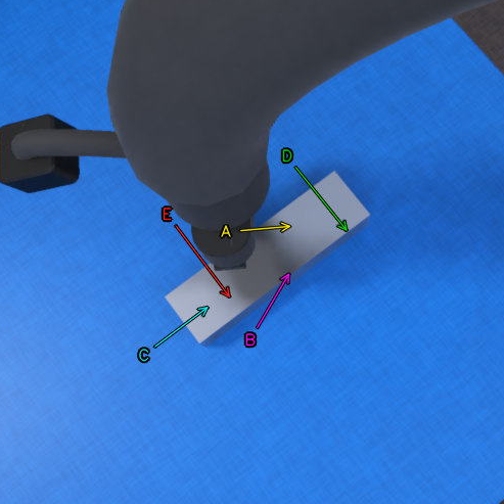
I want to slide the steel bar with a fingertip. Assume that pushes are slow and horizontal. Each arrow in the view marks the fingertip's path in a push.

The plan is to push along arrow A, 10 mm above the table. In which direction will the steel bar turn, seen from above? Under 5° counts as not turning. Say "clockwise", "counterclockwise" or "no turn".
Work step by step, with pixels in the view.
The push goes from (240, 230) to (289, 226).
In the view, it goes mostly right.
The center of mass is at (269, 259).
The push's line passes above the center of mass.
Pushing right, above the center of mass, turns it clockwise.
Answer: clockwise
